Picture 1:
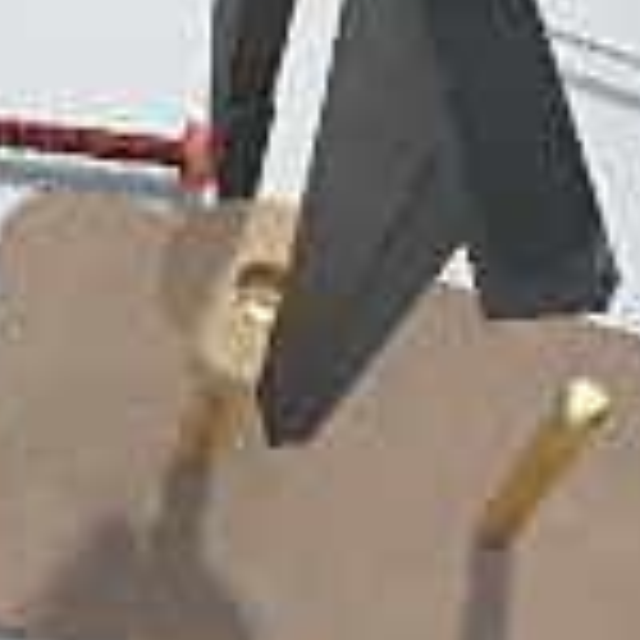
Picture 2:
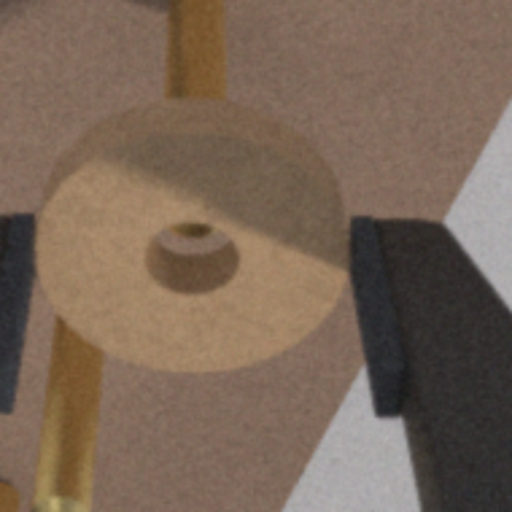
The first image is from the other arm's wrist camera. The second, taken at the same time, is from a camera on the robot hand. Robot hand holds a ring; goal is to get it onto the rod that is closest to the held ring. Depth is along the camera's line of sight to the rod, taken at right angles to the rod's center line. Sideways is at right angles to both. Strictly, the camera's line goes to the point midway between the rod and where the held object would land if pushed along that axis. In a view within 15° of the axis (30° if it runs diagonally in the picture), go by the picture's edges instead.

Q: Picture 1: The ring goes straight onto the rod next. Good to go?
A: Yes. It's lined up and straight, so guide it straight on.
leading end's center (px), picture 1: x=257, y=311
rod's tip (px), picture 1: x=257, y=311
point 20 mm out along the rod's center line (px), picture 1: x=296, y=222
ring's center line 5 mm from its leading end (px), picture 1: x=267, y=290
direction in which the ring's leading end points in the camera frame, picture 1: [-0.08, 0.42, 0.90]
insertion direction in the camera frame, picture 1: [-0.08, 0.42, 0.90]
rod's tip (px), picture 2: x=193, y=219
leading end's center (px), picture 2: x=192, y=220
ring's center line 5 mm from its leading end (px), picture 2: x=191, y=257
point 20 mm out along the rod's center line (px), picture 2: x=191, y=388
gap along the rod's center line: 0 mm
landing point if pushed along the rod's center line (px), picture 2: x=192, y=218
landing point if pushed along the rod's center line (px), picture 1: x=257, y=312
